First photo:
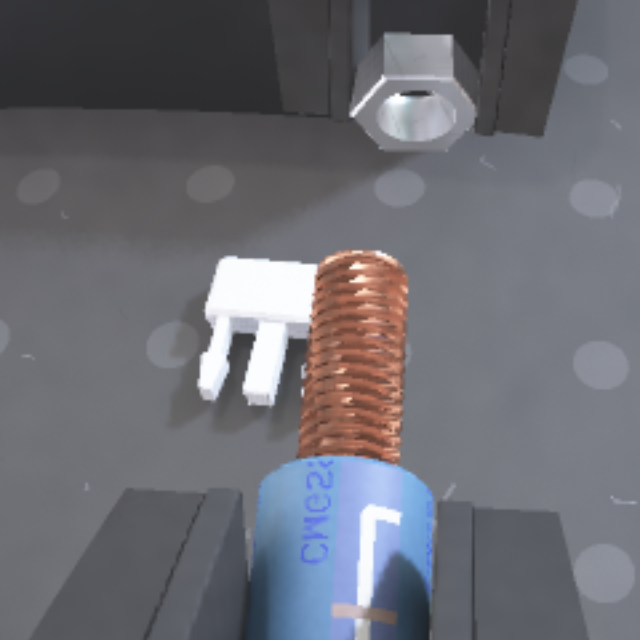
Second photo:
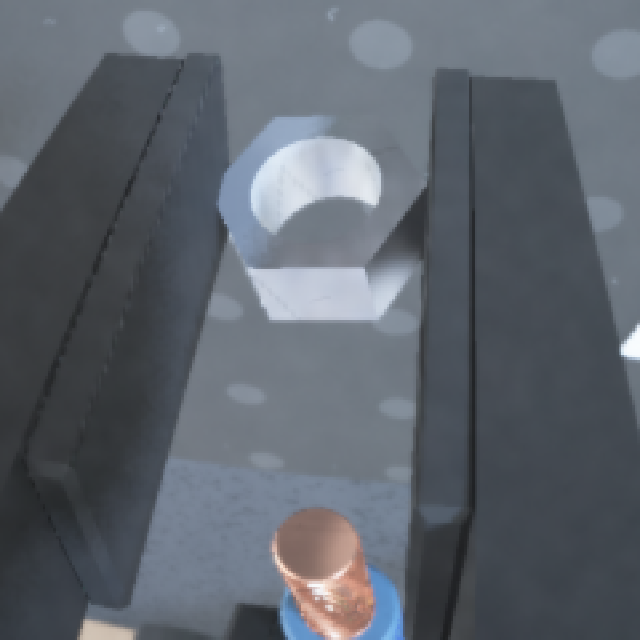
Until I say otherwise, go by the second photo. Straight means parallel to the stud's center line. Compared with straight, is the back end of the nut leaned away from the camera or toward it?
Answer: Toward the camera

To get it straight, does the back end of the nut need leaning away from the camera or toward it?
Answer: Away from the camera

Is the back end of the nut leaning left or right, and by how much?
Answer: Left, 4°

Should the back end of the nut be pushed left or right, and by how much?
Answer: Right, 4°

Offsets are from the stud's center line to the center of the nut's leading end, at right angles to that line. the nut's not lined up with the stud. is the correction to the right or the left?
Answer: to the left

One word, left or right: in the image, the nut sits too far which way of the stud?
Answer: right

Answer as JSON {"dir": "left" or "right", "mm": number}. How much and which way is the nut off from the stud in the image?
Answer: {"dir": "right", "mm": 7}

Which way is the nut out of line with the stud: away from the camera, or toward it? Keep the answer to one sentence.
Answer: It is out of line away from the camera.
